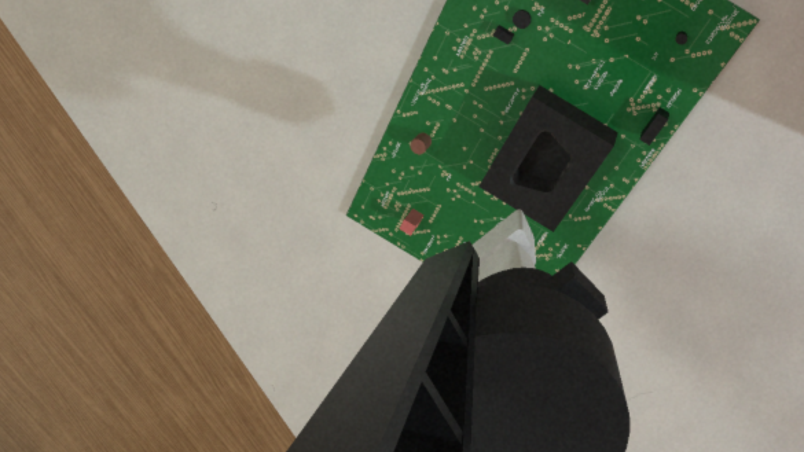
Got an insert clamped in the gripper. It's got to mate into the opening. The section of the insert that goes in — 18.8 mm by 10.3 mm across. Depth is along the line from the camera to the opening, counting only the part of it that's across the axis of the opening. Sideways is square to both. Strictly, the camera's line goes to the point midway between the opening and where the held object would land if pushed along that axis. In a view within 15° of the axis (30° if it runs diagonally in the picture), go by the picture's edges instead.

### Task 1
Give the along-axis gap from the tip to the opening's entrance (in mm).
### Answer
29 mm
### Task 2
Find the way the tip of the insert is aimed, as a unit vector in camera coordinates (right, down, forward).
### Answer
[-0.01, -0.36, 0.93]
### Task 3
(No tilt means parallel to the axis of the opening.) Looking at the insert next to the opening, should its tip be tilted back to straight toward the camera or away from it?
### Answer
Its tip should be tilted back toward the camera.
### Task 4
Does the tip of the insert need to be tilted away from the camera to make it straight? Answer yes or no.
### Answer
no
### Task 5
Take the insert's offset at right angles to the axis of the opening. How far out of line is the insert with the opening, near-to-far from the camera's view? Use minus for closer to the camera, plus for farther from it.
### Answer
+9 mm
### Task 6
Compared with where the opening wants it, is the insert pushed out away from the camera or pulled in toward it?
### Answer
Pushed out
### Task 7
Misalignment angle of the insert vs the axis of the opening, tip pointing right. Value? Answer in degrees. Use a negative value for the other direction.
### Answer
-12
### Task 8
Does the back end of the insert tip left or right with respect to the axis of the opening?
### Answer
right
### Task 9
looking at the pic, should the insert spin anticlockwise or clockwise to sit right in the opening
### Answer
anticlockwise
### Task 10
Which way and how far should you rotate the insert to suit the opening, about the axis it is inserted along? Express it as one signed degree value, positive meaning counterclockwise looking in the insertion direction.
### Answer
+20°
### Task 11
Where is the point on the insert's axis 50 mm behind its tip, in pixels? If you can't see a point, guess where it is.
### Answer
(504, 362)
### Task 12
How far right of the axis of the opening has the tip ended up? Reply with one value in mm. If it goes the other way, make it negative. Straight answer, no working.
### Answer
0
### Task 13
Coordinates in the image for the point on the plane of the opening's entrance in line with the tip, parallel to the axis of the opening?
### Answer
(530, 189)
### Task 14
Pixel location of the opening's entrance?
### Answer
(543, 167)
